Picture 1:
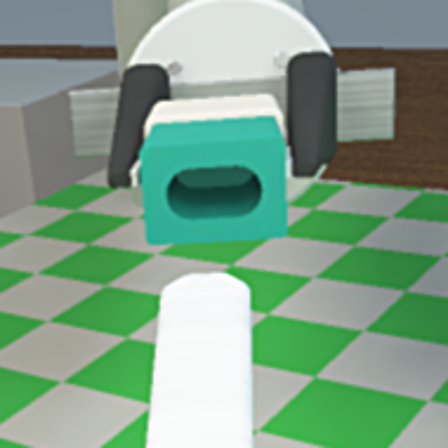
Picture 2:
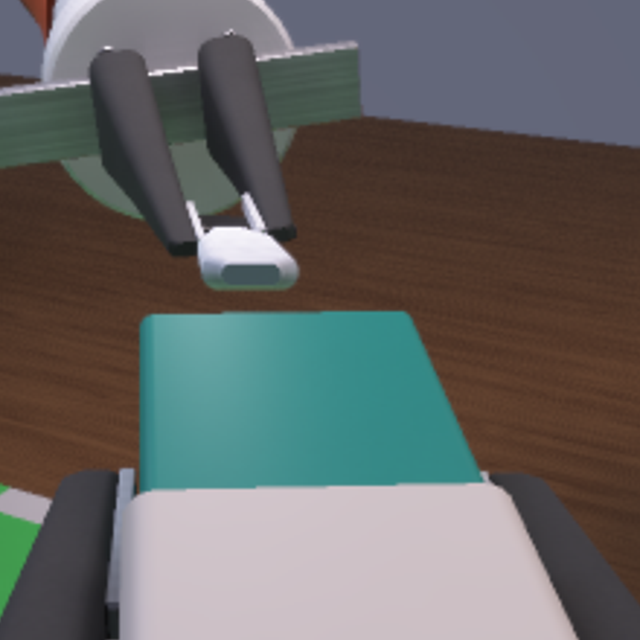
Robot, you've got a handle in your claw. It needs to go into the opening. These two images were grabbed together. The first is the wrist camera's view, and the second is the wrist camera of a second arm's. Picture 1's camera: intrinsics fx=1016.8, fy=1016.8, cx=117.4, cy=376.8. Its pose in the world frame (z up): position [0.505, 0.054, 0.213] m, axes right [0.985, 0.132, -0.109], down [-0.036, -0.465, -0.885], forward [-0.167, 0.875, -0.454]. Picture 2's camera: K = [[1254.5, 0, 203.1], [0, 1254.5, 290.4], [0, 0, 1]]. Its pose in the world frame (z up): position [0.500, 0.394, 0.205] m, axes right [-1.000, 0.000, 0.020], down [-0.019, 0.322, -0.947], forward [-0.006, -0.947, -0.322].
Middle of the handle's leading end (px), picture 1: (205, 282)
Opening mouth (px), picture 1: (214, 193)
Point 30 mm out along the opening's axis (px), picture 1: (212, 226)
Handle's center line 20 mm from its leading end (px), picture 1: (203, 355)
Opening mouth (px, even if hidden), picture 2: (274, 396)
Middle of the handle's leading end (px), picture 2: (251, 274)
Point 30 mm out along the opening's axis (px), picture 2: (252, 286)
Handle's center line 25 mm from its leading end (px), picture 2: (242, 258)
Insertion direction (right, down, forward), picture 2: [0.05, 0.42, -0.91]
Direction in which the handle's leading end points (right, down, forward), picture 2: [0.02, 0.12, -0.99]
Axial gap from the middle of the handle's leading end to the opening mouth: 47.0 mm
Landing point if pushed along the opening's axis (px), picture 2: (283, 439)
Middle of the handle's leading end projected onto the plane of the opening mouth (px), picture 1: (209, 220)
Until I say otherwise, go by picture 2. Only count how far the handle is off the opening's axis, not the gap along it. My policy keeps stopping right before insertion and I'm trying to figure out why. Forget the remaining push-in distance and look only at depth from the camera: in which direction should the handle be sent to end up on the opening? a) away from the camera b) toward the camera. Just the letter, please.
b
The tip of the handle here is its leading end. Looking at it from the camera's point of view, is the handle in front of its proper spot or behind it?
behind
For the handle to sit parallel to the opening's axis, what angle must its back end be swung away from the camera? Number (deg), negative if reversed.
-18
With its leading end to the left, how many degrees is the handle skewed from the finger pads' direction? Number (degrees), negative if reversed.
4
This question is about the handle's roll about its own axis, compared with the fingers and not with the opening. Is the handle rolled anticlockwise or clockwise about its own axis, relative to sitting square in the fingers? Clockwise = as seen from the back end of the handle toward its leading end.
Anticlockwise
